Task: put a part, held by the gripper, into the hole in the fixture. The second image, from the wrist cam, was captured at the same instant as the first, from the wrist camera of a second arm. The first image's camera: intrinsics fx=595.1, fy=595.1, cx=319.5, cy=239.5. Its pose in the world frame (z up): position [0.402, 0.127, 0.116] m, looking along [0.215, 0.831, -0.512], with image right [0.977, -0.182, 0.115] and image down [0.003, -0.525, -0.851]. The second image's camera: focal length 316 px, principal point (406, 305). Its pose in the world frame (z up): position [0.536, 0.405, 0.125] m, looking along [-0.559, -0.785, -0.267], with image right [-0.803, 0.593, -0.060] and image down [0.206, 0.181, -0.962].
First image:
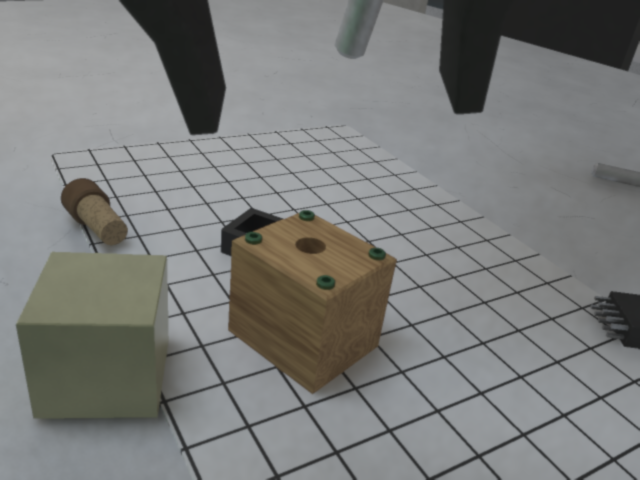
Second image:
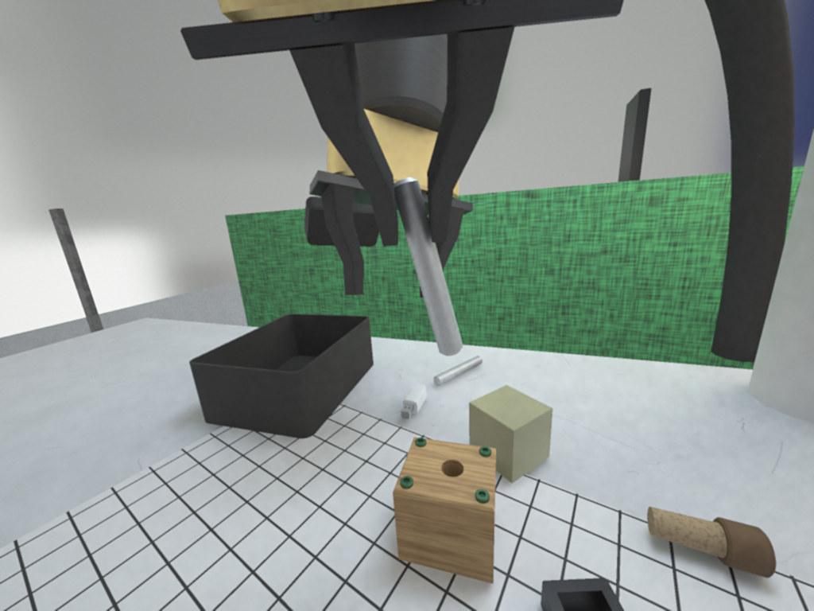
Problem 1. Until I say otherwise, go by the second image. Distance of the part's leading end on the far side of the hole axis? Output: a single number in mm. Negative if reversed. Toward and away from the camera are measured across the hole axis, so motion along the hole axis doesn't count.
-10.2

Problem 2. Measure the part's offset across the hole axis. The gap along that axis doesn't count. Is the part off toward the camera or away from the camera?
toward the camera

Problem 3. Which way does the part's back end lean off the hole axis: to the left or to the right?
Left

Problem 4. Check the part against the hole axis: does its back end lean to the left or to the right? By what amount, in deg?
13 deg left

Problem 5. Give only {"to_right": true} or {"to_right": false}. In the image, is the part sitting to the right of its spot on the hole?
{"to_right": true}

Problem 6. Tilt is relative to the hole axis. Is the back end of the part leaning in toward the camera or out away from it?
away

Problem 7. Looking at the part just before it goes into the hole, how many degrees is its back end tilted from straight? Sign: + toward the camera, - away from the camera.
-2°
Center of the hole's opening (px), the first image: (310, 245)
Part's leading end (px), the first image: (347, 54)
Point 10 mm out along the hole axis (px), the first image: (313, 221)
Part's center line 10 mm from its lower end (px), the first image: (357, 24)
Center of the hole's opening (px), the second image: (452, 468)
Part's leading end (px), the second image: (452, 352)
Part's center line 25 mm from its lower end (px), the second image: (436, 295)
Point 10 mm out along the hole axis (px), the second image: (452, 451)
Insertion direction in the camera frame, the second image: [0.06, 0.96, 0.27]
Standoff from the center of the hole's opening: 67.9 mm
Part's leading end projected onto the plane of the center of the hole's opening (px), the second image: (455, 484)
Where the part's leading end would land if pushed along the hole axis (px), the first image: (323, 234)
